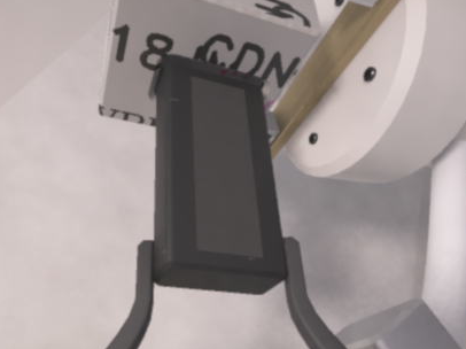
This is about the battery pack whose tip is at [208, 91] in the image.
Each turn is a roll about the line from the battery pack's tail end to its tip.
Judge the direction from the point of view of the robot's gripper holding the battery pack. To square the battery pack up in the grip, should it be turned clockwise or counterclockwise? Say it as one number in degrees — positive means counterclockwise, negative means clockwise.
19
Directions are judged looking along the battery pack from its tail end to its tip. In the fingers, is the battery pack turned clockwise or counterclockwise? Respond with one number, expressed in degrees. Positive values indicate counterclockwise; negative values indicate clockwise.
-19
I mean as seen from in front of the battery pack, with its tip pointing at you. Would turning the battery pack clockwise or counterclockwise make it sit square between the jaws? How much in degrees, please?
Clockwise, 19 degrees
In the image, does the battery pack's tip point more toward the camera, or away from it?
Away
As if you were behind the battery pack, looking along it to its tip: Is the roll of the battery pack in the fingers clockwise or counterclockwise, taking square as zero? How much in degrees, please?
Clockwise, 19 degrees
